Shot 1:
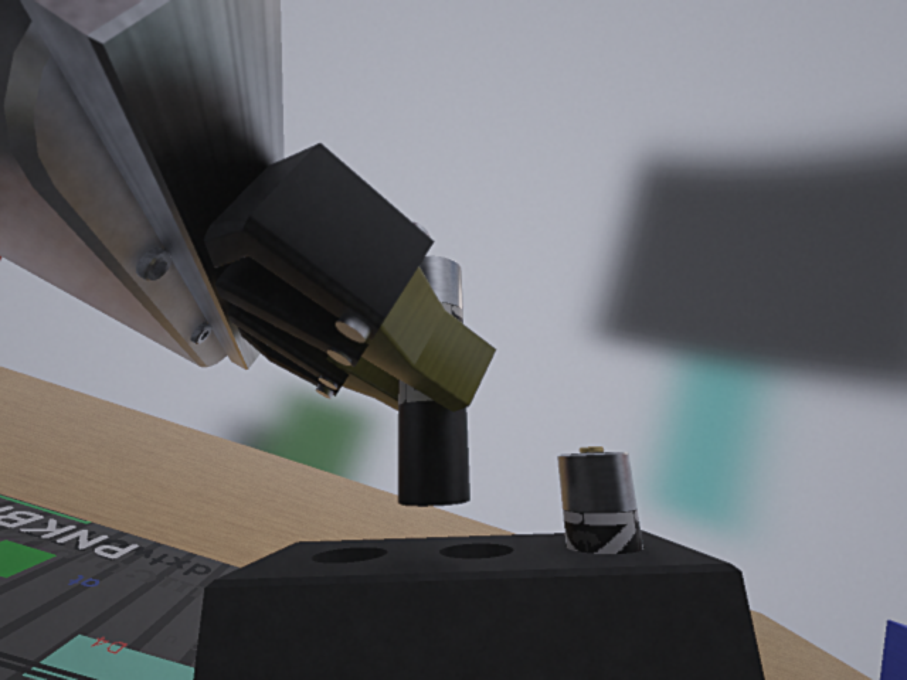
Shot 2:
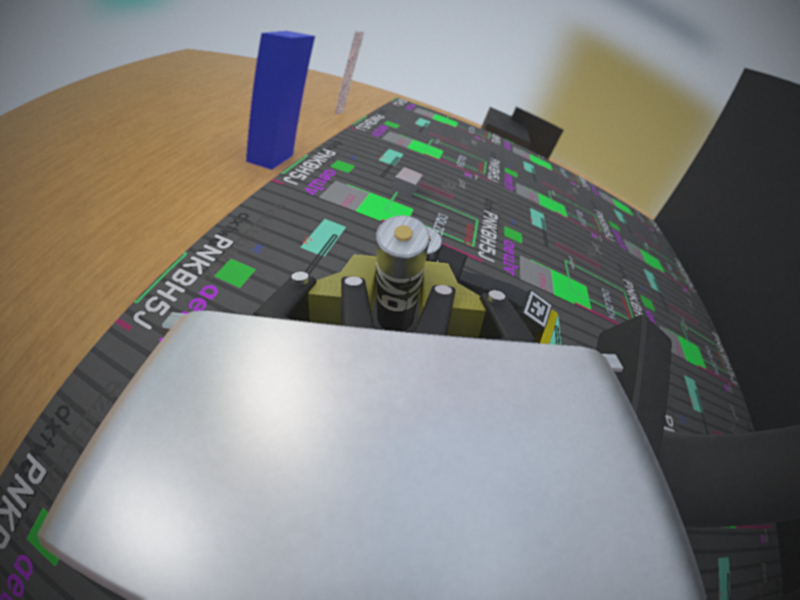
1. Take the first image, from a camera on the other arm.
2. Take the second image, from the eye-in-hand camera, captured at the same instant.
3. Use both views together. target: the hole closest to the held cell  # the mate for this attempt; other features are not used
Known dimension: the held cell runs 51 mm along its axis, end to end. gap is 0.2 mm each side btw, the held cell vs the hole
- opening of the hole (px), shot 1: x=476, y=550
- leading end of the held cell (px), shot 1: x=434, y=503
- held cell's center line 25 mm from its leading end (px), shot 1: x=432, y=376
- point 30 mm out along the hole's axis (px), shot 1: x=469, y=398
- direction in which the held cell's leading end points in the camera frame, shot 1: [0.03, 0.96, -0.28]
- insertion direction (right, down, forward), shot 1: [0.03, 0.96, -0.29]
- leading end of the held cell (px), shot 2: x=395, y=316
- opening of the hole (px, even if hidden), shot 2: x=395, y=307
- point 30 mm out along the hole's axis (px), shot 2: x=398, y=267
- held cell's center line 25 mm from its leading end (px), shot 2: x=398, y=283
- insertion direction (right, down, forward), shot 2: [-0.04, 0.47, 0.88]
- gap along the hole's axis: 9.3 mm
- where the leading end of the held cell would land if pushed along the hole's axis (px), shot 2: x=394, y=326
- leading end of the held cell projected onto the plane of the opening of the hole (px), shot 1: x=435, y=555
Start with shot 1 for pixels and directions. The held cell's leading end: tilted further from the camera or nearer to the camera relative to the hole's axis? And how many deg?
1° further
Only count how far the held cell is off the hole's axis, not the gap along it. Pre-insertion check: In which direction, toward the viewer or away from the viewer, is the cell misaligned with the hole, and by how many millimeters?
Toward the viewer, 3.5 mm
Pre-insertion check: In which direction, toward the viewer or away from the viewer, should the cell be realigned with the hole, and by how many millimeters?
Away from the viewer, 3.5 mm
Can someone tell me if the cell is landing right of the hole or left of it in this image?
It's landing left of it.
